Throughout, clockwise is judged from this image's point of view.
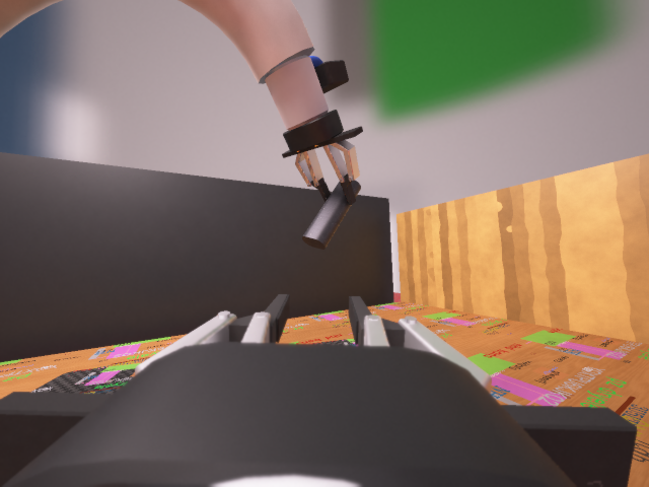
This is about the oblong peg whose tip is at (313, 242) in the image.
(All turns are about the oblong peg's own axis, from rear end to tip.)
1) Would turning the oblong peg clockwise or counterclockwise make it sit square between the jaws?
counterclockwise
